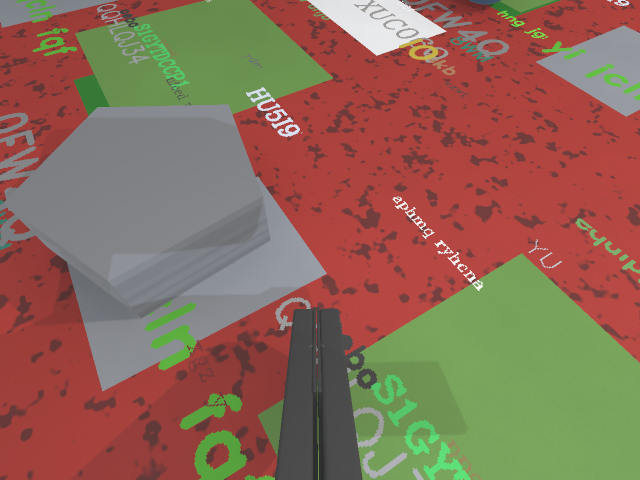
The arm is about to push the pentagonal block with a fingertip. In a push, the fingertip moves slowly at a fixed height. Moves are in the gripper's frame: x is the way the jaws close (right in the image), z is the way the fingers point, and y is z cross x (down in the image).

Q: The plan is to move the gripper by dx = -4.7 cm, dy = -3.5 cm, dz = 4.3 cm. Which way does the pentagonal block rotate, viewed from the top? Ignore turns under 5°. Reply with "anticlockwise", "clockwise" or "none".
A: anticlockwise
